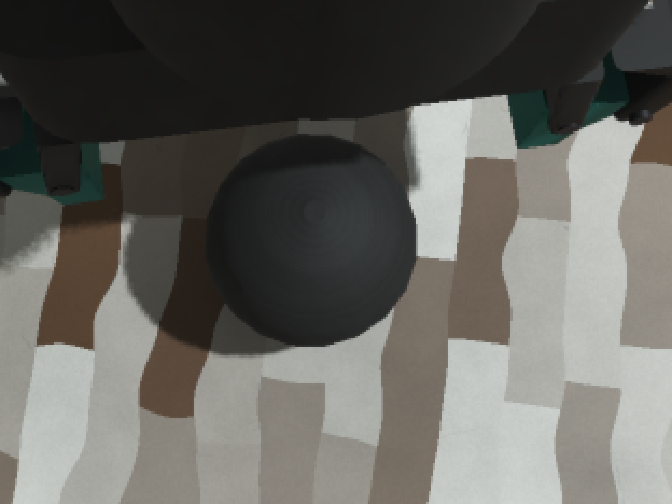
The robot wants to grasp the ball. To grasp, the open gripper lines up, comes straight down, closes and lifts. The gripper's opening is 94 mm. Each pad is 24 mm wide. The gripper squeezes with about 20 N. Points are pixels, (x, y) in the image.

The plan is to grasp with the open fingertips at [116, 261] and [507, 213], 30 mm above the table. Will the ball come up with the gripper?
Yes
